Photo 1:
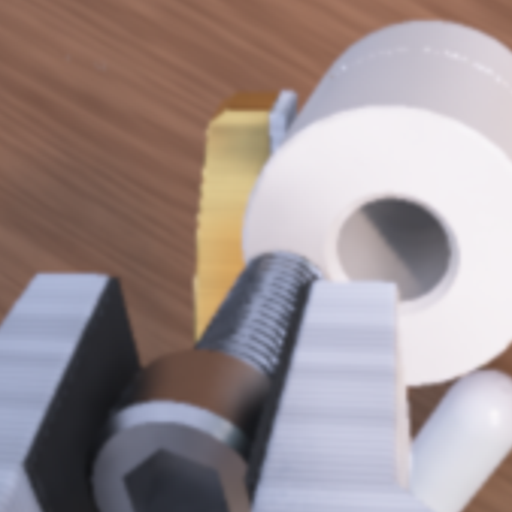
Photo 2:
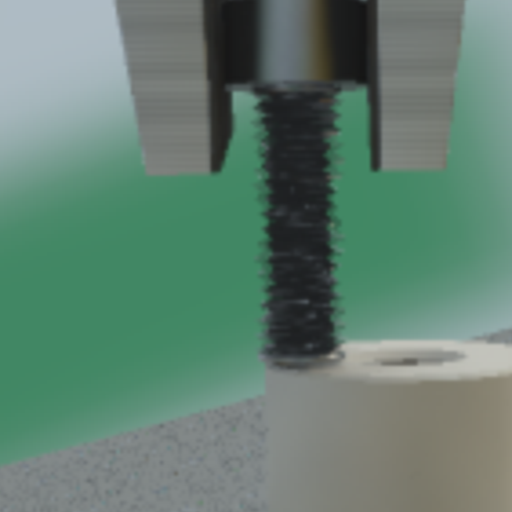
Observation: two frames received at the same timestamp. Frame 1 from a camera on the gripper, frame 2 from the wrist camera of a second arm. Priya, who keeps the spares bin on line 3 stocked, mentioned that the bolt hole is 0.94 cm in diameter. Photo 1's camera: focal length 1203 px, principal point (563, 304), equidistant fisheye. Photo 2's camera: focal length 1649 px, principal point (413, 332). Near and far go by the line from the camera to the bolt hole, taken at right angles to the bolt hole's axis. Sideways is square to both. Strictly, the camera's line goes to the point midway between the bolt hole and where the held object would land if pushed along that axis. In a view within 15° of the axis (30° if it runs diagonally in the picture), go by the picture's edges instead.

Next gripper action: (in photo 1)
Tilt the gripped fastener's rear end 2.8° further from the camera, pivoting on its tip. Move the gripped fastener 7 mm to the right and 7 mm nearer to the camera. Then slide it straight in.
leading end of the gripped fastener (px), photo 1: (284, 293)
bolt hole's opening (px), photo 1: (391, 255)
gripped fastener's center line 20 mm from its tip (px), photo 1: (222, 410)
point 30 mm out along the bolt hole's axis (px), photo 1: (326, 469)
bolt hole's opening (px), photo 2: (405, 356)
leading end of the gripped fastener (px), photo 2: (302, 359)
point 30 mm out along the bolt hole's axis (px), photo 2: (401, 10)
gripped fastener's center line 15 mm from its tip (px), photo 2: (298, 184)
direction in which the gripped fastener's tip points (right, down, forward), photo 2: [0.02, 1.00, 0.06]
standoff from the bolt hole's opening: 0 mm
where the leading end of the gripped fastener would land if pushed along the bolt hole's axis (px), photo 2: (302, 363)
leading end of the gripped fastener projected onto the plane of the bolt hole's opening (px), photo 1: (285, 291)
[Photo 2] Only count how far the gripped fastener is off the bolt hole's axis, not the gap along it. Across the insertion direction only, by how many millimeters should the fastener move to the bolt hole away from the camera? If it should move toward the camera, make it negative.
+3 mm
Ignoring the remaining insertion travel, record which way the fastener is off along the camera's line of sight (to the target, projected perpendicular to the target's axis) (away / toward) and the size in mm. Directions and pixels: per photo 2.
Toward, 3 mm
